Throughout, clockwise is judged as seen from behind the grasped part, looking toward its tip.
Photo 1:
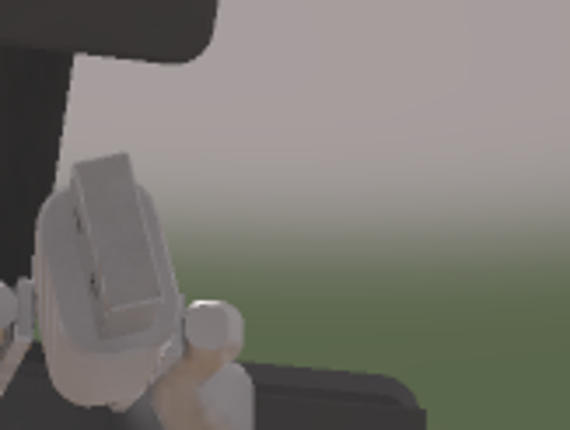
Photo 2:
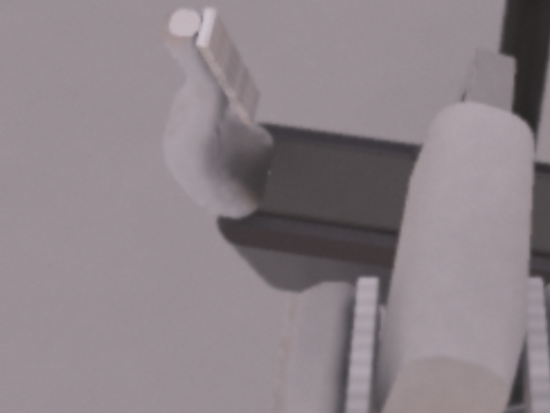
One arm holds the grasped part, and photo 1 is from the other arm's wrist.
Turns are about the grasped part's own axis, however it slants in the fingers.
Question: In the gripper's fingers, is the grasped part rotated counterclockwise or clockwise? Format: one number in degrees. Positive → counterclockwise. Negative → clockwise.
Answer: -17.3

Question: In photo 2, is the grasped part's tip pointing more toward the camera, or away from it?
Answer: away
